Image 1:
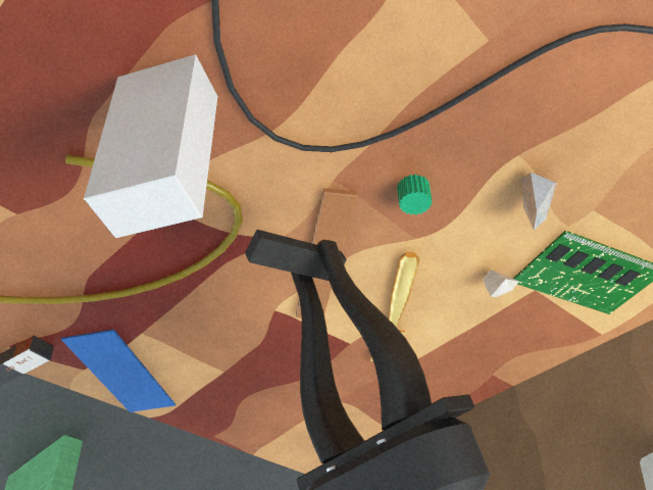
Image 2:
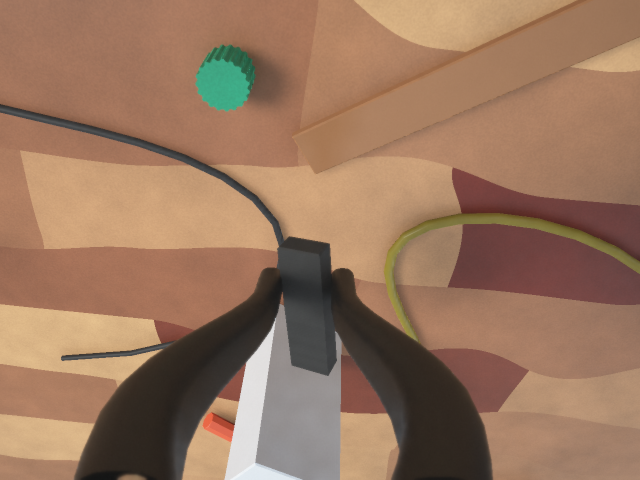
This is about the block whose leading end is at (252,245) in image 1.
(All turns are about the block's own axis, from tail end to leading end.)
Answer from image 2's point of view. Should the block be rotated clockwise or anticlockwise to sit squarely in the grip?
anticlockwise
